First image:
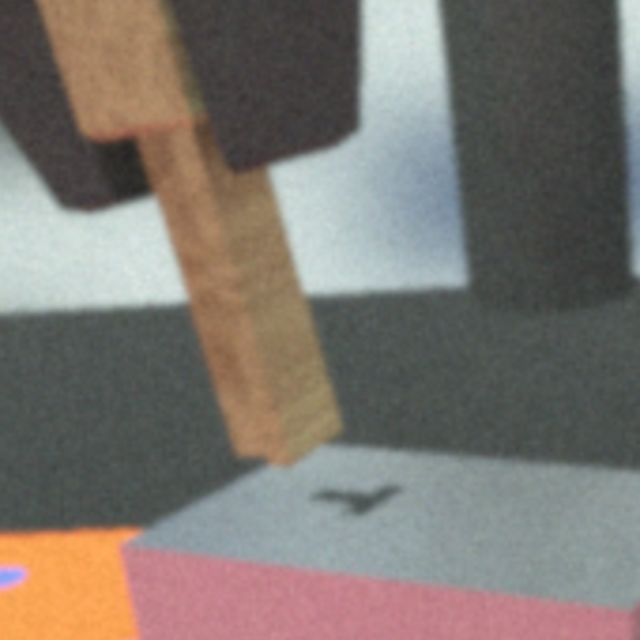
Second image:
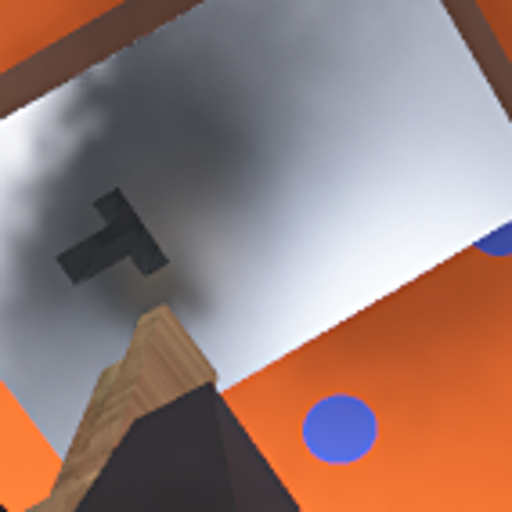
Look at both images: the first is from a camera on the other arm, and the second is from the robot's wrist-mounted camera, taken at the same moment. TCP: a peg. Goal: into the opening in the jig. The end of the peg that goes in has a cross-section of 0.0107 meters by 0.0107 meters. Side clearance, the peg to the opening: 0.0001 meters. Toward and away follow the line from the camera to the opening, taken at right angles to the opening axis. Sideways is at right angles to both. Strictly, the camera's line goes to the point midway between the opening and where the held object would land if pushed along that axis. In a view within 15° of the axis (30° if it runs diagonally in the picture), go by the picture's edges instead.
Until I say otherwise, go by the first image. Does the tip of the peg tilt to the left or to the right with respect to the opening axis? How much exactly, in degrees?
Right, 7°
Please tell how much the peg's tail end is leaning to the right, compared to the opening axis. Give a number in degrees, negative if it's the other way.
-7
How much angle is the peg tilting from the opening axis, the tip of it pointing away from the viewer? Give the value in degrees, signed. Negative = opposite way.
1
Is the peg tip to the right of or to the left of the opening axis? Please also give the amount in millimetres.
Left, 7 mm
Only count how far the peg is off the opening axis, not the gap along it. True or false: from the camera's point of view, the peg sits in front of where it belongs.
True
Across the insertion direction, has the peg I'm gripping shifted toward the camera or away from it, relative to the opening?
It has shifted toward the camera.
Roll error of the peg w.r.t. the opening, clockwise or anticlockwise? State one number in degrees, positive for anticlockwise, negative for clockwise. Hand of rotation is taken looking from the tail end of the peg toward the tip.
0
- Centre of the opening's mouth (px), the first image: [350, 497]
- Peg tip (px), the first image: [282, 448]
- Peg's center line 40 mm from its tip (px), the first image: [177, 100]
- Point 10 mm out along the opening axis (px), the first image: [339, 423]
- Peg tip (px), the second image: [152, 361]
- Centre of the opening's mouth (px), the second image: [104, 248]
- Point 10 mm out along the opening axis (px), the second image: [89, 271]
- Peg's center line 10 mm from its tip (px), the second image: [137, 404]
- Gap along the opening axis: 11 mm
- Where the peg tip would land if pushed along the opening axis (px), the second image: [164, 331]
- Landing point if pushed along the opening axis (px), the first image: [295, 530]
